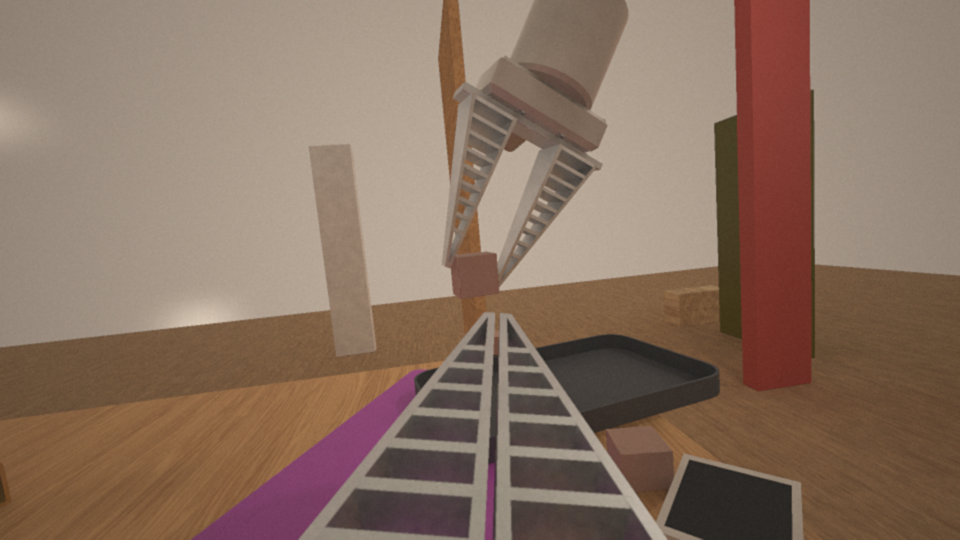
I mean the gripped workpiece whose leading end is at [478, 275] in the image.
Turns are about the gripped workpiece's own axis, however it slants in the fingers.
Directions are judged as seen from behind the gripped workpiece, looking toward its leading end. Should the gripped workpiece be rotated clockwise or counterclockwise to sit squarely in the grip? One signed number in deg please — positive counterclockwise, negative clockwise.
28
